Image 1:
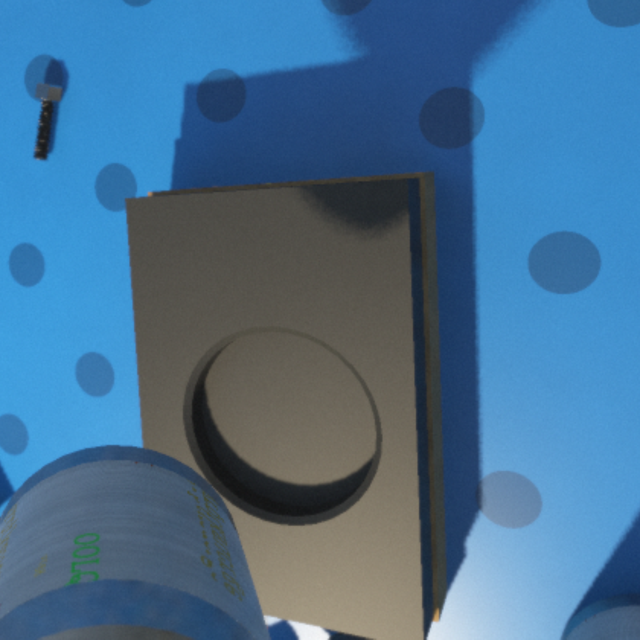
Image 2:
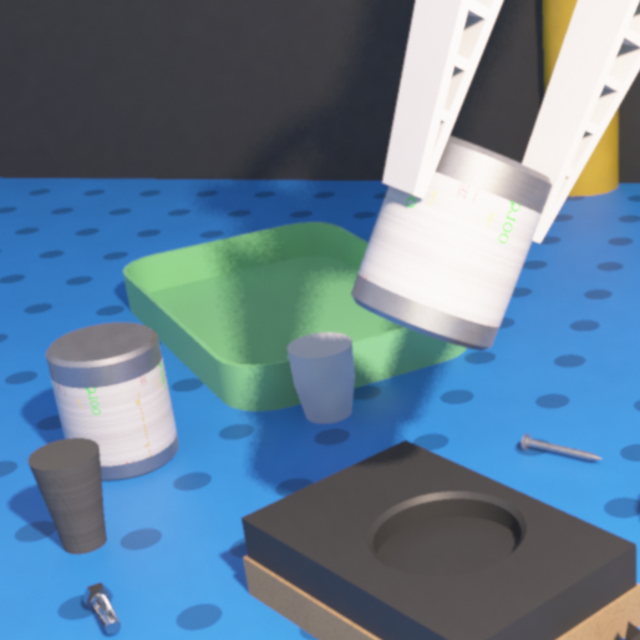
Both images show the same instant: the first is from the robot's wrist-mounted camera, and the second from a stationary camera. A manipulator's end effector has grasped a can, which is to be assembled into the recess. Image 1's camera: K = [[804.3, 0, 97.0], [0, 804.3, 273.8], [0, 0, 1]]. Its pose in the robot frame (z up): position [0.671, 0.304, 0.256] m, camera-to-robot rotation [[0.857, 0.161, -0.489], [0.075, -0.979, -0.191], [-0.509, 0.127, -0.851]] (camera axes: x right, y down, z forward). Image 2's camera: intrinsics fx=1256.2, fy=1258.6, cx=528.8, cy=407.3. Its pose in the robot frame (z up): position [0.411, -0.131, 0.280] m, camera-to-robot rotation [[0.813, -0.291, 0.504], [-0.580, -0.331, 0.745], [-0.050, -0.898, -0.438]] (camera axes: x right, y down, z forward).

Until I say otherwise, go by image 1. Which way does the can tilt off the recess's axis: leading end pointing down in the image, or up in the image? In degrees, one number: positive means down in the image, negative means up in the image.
-2
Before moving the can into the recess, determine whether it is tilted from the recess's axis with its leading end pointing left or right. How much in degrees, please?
30° left
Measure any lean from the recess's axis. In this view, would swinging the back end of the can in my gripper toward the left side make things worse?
No
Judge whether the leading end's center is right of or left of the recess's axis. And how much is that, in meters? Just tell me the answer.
0.0055 m left
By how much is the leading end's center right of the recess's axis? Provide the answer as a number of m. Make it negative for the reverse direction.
-0.0055
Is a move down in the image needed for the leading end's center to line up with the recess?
No
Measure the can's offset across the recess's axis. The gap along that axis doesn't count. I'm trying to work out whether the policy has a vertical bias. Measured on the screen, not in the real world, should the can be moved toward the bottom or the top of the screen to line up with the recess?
Top
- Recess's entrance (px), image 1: (276, 426)
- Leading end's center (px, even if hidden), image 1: (116, 557)
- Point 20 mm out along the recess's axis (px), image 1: (252, 448)
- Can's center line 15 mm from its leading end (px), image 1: (116, 599)
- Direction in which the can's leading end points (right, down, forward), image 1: [0.02, -0.19, 0.98]
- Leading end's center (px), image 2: (419, 325)
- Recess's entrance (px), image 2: (446, 531)
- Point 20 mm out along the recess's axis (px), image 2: (442, 484)
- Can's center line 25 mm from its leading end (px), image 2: (445, 255)
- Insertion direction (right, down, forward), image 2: [0.05, 0.90, 0.44]
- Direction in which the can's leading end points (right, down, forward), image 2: [-0.36, 0.92, 0.13]
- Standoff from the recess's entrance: 0.0852 m
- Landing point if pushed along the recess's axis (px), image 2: (440, 540)
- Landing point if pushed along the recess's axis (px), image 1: (257, 434)
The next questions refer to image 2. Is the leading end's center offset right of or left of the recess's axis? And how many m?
0.0028 m left
